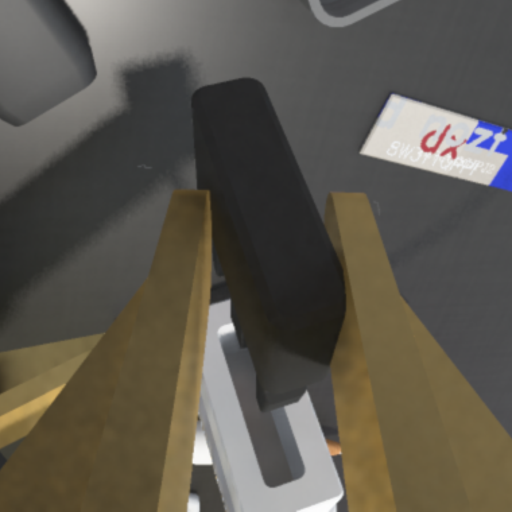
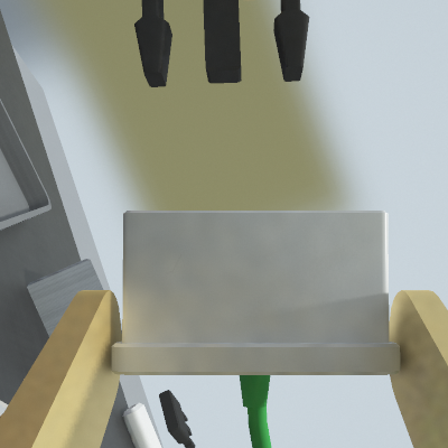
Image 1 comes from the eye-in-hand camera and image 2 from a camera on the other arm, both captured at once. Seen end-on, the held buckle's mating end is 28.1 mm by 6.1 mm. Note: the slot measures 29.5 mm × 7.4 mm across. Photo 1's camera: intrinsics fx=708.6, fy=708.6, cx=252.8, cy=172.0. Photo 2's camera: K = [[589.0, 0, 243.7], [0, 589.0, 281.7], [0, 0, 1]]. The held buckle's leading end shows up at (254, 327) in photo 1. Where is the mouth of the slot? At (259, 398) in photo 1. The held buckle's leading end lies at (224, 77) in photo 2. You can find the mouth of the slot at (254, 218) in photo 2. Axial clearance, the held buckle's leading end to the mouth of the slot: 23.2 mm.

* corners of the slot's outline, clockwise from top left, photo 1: (215, 328), (253, 316), (307, 475), (266, 490)
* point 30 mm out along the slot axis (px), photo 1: (268, 342)
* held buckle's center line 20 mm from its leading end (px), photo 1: (258, 269)
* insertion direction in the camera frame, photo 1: [-0.04, 0.53, 0.85]
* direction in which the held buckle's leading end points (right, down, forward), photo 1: [-0.03, 0.56, 0.83]
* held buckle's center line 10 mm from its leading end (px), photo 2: (222, 17)
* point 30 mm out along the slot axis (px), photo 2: (254, 37)
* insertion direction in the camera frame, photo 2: [0.00, 1.00, -0.05]
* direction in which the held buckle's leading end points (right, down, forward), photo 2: [0.04, 1.00, -0.05]
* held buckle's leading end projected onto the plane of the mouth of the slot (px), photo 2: (224, 218)
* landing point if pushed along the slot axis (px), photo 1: (249, 372)
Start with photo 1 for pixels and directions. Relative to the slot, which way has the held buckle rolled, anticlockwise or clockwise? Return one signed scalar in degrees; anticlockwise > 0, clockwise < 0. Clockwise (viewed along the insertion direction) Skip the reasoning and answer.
-1
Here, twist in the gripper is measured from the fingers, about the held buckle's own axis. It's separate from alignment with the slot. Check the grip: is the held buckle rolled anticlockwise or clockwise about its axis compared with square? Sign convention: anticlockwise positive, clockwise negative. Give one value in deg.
+19
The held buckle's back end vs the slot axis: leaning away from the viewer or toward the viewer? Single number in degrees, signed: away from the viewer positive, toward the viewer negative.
+2
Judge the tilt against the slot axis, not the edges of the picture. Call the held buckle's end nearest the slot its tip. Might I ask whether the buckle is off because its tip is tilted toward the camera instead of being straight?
Yes
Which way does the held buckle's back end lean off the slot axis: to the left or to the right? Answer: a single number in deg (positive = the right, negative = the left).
-1
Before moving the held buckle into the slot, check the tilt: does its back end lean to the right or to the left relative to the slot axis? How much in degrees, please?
1 degree left
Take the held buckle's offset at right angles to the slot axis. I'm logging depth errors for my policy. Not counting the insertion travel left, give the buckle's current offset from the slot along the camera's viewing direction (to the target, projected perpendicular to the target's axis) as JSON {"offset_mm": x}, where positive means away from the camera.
{"offset_mm": 4.3}
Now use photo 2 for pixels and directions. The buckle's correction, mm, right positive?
5.0 mm
